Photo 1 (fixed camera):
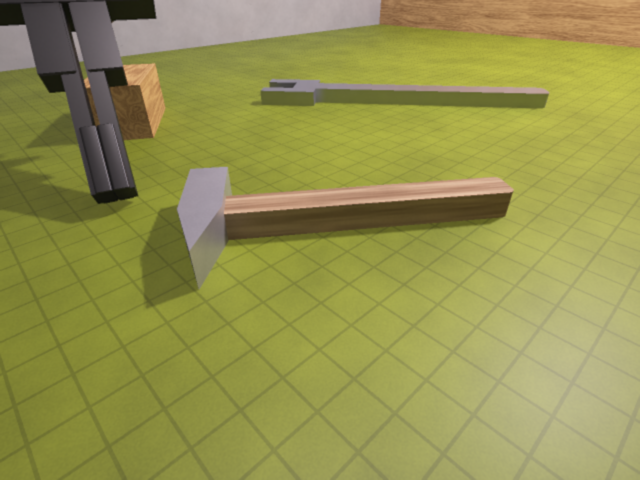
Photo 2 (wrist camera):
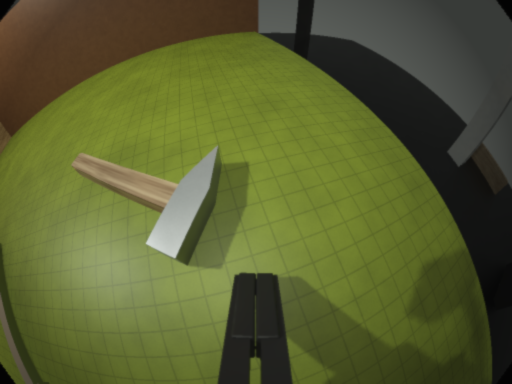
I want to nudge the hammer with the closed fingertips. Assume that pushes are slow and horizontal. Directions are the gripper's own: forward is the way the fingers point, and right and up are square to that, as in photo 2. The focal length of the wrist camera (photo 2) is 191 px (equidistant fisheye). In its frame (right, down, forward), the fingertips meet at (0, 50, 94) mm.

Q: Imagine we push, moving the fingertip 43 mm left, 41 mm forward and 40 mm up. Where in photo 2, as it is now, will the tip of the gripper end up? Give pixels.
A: (193, 194)

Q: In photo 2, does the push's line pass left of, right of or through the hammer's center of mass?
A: Right of it

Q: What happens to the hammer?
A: It slides, and turns counterclockwise by about 15° (seen from above).

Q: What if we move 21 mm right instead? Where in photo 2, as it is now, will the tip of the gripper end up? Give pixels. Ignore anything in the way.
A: (294, 284)
